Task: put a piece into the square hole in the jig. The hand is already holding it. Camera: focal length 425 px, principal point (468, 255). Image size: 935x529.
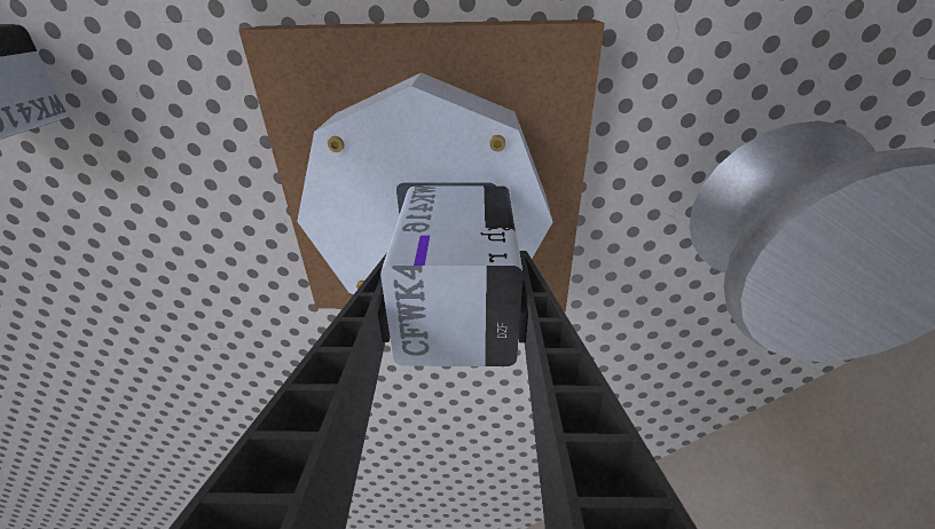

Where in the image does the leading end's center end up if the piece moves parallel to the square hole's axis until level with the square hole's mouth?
(460, 226)
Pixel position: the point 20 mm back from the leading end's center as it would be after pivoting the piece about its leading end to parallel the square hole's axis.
(455, 260)
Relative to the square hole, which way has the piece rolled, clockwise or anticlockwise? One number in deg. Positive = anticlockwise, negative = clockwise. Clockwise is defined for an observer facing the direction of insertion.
-1
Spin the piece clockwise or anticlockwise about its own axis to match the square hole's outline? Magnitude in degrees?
1° anticlockwise
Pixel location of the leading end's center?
(459, 231)
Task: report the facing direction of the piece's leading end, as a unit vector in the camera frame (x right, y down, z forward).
[0.02, -0.55, 0.84]
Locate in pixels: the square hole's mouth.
(448, 227)
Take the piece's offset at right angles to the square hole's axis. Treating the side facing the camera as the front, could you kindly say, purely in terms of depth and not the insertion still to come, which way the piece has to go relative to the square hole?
Toward the back
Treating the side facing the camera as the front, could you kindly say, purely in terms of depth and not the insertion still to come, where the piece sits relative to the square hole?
In front of it
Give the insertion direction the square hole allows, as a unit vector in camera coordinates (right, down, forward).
[0.04, -0.54, 0.84]
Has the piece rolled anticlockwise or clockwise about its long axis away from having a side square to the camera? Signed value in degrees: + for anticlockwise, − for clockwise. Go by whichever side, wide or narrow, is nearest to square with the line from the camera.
+5
